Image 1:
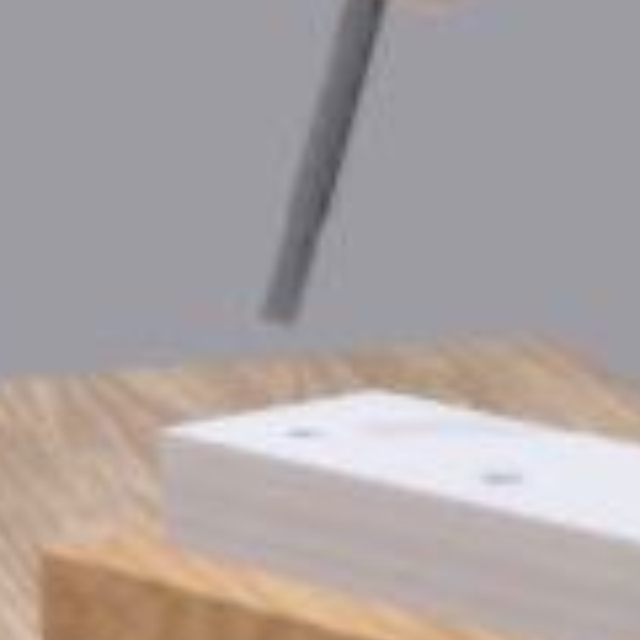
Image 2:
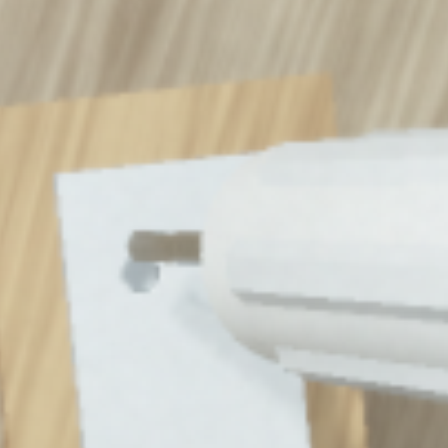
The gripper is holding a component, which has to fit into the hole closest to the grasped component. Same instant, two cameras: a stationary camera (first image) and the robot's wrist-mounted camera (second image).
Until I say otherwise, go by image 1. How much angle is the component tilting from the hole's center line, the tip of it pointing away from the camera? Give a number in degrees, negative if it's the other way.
-11
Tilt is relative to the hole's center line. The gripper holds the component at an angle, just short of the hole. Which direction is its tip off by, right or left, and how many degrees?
Left, 17 degrees
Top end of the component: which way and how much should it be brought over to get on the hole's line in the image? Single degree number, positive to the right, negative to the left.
-17°
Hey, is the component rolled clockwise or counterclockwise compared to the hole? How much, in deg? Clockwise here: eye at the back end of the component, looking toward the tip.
Unclear from this view: probably between 28° clockwise and 4° counterclockwise. A closer look or another angle would help.
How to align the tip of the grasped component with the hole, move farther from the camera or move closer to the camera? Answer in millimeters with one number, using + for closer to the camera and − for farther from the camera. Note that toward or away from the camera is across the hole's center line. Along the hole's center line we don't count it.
3
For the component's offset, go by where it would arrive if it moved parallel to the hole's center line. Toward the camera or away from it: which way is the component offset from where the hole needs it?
Away
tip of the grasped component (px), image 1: x=277, y=324
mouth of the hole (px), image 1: x=309, y=433
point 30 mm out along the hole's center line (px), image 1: x=300, y=110
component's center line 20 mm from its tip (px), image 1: x=334, y=114
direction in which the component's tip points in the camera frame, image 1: [-0.24, 0.96, -0.16]
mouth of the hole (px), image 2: x=142, y=275
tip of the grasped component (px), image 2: x=140, y=245
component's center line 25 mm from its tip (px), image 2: x=250, y=251
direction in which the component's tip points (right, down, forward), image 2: [-0.34, -0.04, 0.94]
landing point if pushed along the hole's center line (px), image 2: x=133, y=242
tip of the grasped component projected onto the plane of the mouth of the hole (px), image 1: x=280, y=428
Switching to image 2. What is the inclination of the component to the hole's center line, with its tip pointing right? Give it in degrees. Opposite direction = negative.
-20
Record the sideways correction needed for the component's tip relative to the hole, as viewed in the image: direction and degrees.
Right, 20°
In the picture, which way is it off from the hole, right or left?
left
